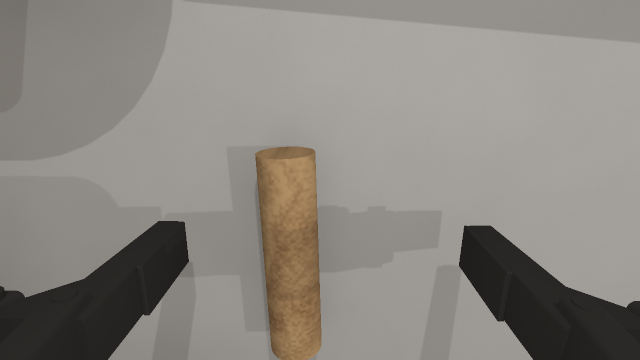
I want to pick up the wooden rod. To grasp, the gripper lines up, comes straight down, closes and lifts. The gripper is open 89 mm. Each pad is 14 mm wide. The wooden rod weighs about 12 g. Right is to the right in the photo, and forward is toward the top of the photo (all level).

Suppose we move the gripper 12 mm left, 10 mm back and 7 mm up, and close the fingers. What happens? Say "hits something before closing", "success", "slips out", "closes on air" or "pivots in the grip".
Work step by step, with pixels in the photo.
Open fingertips: [144, 279] and [425, 283]
Their height above the table: 21 mm
Way in: clear.
Between the pads: nothing. They close 2 mm short of it.
Answer: closes on air
